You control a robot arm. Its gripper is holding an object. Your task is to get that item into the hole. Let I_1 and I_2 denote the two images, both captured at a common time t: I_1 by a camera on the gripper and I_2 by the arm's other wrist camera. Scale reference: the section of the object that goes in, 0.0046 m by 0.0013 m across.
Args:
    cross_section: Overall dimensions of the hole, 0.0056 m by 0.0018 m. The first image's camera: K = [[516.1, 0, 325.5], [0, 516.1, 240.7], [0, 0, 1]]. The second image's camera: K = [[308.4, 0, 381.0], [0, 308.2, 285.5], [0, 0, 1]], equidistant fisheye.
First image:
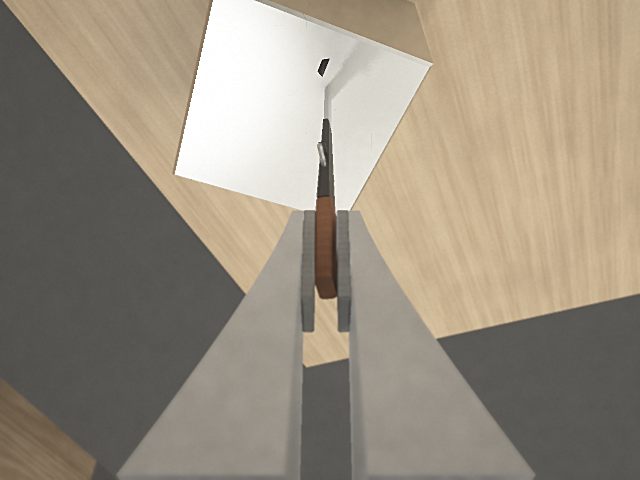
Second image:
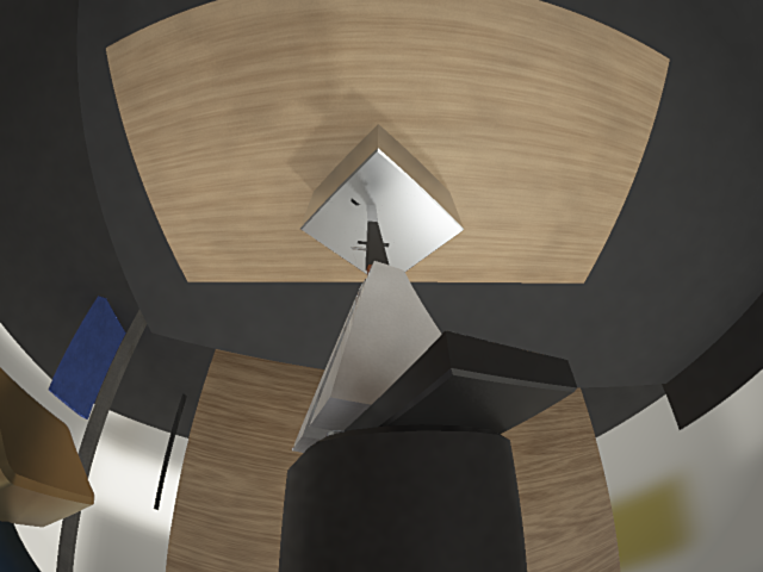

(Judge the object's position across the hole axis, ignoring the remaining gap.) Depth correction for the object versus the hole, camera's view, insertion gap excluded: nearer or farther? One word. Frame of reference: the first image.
nearer
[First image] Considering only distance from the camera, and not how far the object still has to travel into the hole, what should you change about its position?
Move it closer to the camera
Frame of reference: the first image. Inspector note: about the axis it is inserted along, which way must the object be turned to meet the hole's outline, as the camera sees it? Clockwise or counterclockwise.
clockwise
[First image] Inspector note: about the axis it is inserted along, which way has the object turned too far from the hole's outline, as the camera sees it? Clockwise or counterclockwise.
counterclockwise
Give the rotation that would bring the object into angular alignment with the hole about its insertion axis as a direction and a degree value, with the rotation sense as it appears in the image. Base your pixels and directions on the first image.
clockwise 31 deg
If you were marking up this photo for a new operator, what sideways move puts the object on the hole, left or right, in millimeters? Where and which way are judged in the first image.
Left, 1 mm
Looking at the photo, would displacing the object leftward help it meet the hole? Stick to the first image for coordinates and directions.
Yes
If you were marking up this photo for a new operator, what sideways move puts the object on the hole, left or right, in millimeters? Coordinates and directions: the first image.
Left, 1 mm
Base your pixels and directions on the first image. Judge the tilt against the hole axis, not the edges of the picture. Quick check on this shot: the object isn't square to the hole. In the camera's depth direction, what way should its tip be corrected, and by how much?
Away from the camera, 5°
